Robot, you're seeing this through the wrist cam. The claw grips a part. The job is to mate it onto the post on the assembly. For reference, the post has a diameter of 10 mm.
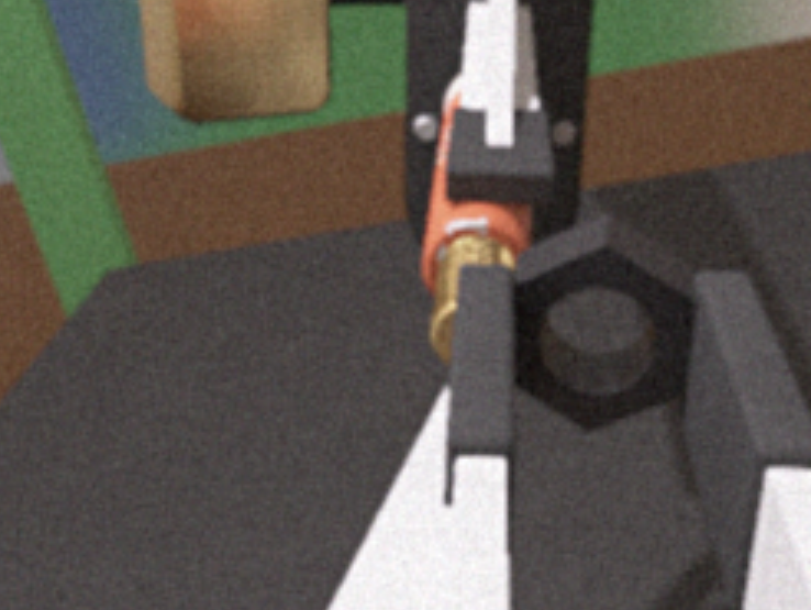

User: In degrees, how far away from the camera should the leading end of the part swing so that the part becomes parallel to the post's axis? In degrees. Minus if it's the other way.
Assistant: -1
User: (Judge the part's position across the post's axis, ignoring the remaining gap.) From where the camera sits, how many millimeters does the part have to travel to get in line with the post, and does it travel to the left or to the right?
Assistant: 13.2 mm, to the left
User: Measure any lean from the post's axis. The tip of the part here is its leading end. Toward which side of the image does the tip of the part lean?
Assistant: Right
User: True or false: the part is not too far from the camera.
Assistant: True
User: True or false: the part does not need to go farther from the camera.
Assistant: False
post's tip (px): (474, 338)
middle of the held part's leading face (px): (600, 304)
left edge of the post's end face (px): (432, 340)
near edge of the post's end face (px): (471, 299)
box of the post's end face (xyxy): [432, 300, 515, 375]
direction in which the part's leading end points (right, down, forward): [0.12, -0.44, 0.89]
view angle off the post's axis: 26°
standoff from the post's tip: 20.9 mm
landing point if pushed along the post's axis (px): (587, 226)
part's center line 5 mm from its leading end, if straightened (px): (604, 326)
